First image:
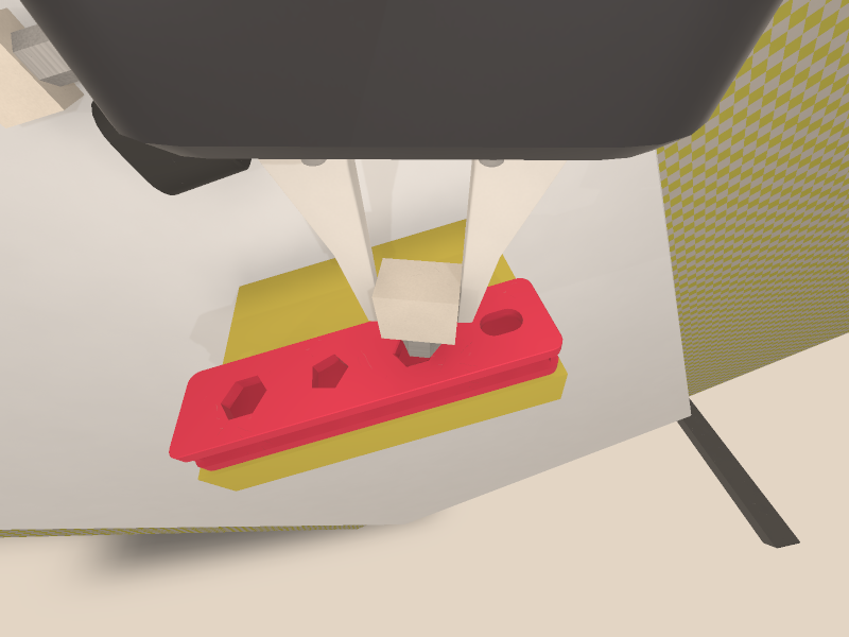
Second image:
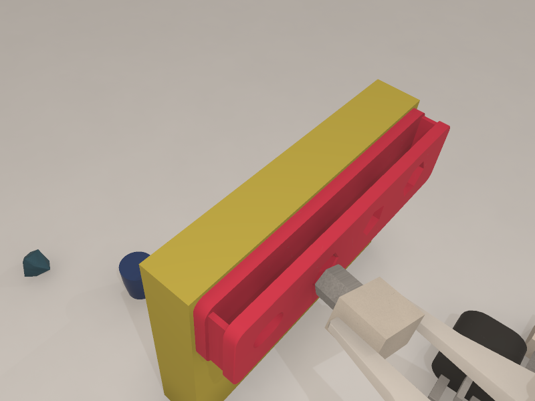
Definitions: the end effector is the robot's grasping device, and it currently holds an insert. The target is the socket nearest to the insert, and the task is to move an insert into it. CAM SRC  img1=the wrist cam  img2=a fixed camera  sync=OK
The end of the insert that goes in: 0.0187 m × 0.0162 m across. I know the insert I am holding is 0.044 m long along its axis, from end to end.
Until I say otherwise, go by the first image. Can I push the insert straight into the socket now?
No. Swing the insert's rear end 9 degrees left and 5 degrees farther from the camera, pivoting on its leading end. Roll it 19 degrees counterclockwise, as seen from its rear end. Shift the insert 4 mm left and 2 mm farther from the camera. Then slide it straight in.
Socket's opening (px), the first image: (414, 347)
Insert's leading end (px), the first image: (422, 343)
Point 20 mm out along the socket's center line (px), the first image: (404, 323)
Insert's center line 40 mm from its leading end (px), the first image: (419, 287)
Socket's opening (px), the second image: (325, 270)
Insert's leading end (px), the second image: (326, 278)
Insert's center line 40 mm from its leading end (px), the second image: (389, 335)
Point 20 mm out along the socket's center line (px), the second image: (359, 294)
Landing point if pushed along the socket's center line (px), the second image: (321, 274)
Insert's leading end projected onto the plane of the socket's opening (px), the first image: (423, 346)
